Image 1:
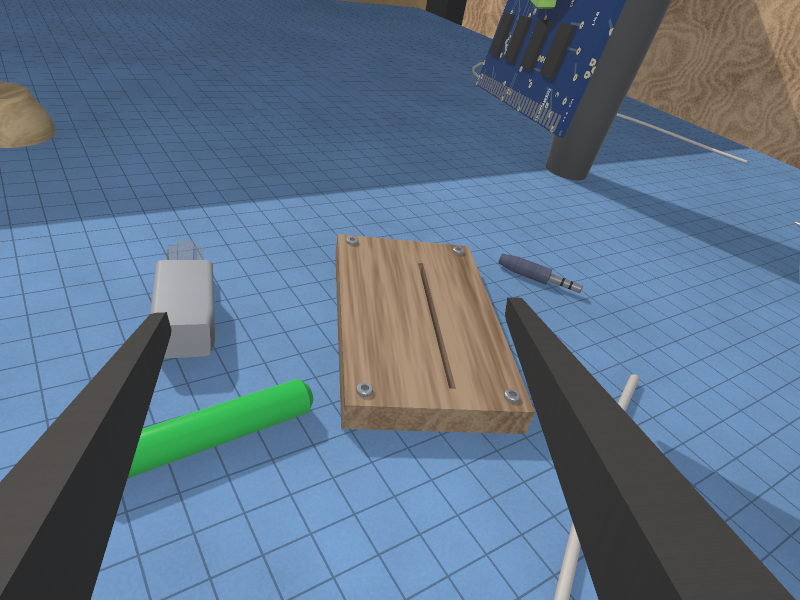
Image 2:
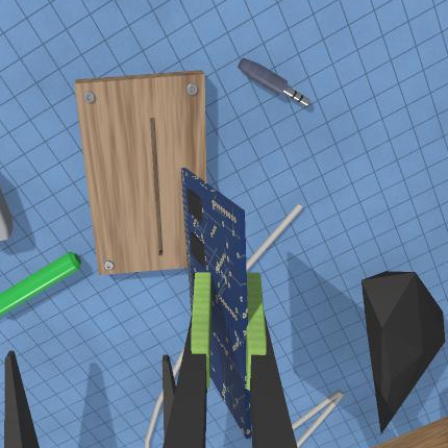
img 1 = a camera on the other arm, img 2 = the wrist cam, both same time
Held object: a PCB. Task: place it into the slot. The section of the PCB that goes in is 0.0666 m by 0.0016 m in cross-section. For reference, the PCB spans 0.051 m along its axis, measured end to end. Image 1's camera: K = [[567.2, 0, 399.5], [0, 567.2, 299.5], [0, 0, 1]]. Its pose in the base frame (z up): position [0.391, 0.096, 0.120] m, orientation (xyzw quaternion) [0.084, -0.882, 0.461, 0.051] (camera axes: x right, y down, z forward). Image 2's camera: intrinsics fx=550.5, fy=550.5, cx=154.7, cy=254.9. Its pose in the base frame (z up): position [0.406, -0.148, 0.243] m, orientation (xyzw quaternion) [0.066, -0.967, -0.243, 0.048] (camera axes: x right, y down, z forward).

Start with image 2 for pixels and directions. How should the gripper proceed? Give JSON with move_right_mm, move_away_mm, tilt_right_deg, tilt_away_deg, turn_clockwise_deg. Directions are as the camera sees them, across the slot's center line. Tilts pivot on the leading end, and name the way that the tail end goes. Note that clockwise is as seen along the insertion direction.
{"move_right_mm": -6.8, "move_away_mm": 0.3, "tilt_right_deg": -11, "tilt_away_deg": 6, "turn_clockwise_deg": 1}
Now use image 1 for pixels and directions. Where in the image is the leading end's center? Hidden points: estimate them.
(511, 106)
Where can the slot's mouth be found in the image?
(434, 316)
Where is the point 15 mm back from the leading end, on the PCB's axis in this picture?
(534, 48)
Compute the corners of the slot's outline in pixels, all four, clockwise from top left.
(417, 263), (423, 264), (455, 386), (448, 386)
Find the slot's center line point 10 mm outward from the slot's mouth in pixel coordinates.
(440, 292)
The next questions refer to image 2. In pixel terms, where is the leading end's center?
(189, 263)
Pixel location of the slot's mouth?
(157, 191)
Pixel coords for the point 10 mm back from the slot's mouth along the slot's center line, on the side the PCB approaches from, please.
(158, 199)
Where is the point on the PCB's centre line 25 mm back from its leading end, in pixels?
(213, 293)
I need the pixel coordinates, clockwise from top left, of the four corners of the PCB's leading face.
(180, 171), (185, 171), (197, 344), (193, 345)
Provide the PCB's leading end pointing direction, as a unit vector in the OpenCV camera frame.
[-0.23, -0.34, 0.91]
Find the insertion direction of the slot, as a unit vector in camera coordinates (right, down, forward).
[-0.06, -0.48, 0.88]
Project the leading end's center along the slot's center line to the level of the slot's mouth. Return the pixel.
(171, 187)
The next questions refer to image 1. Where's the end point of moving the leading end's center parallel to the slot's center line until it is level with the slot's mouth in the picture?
(452, 315)
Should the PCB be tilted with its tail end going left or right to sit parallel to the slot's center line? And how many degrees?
7.2° left
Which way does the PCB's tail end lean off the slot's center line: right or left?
Right
